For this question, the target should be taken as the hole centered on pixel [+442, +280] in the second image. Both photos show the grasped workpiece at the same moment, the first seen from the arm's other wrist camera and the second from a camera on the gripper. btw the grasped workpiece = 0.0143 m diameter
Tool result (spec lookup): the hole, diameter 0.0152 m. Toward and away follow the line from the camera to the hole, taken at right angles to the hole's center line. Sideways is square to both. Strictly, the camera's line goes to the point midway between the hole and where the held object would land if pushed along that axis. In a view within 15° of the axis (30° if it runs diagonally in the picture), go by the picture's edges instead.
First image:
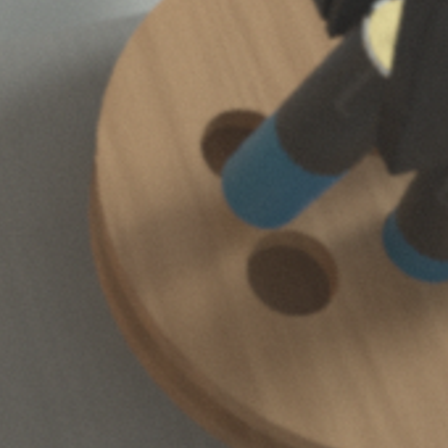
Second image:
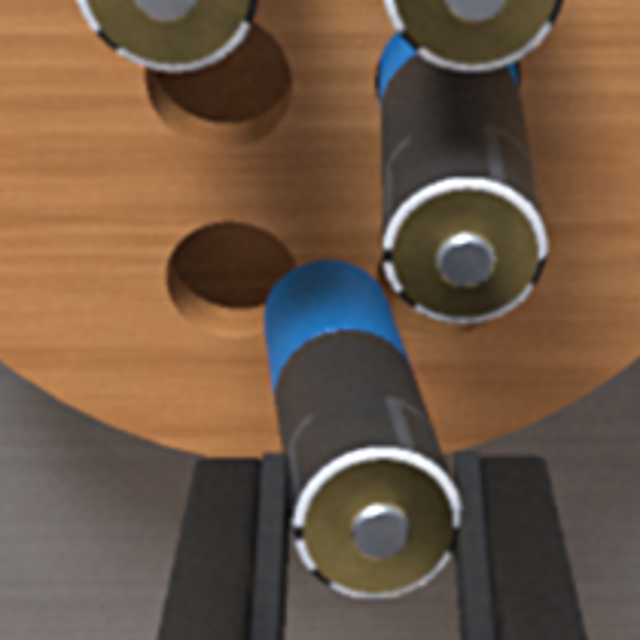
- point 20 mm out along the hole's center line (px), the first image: [318, 219]
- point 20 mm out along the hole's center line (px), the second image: [450, 380]
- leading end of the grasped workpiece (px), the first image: [260, 189]
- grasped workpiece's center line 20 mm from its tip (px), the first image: [314, 138]
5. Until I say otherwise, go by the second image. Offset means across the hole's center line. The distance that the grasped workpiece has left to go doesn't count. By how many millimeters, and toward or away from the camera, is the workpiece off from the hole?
2 mm away from the camera.
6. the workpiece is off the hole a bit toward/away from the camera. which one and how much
away, 2 mm
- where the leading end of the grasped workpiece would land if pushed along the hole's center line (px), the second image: [327, 294]
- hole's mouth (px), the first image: [292, 272]
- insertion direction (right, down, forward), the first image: [-0.04, 0.50, 0.86]
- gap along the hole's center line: 5 mm
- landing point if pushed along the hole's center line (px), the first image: [255, 204]
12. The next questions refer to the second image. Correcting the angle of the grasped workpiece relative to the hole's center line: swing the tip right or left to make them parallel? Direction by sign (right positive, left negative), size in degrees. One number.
6
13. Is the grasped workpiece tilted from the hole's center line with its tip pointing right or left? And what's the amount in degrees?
left, 6 degrees
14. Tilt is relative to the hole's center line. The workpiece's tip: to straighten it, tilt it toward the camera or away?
Toward, by 12°.
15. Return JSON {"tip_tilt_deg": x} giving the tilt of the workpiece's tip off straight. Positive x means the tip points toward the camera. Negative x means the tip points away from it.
{"tip_tilt_deg": -12}
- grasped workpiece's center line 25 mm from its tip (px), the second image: [349, 409]
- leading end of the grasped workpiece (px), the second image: [327, 320]
